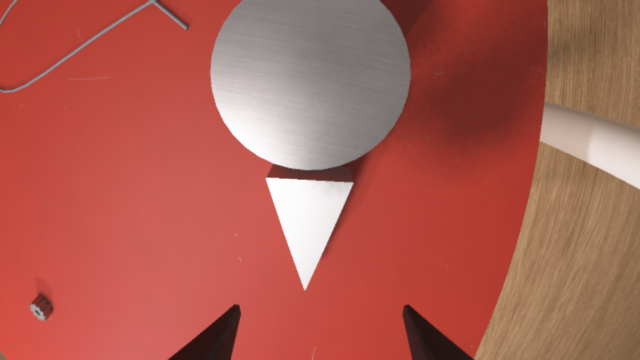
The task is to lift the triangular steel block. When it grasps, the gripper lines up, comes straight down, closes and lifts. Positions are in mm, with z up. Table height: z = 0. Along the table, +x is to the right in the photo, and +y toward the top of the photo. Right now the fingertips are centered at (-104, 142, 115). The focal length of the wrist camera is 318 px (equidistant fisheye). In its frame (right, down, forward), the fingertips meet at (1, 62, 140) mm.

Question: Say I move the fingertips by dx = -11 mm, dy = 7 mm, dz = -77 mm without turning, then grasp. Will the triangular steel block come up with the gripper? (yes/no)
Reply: no
